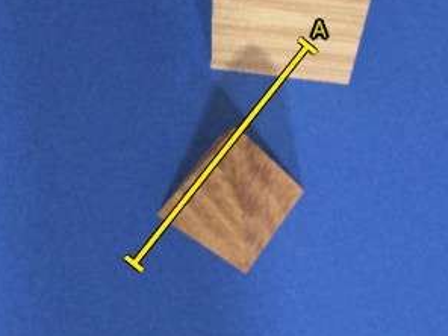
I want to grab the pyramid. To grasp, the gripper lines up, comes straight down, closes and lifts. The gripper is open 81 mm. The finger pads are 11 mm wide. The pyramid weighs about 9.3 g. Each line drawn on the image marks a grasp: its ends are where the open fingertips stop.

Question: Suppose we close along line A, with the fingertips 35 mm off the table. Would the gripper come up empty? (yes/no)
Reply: no
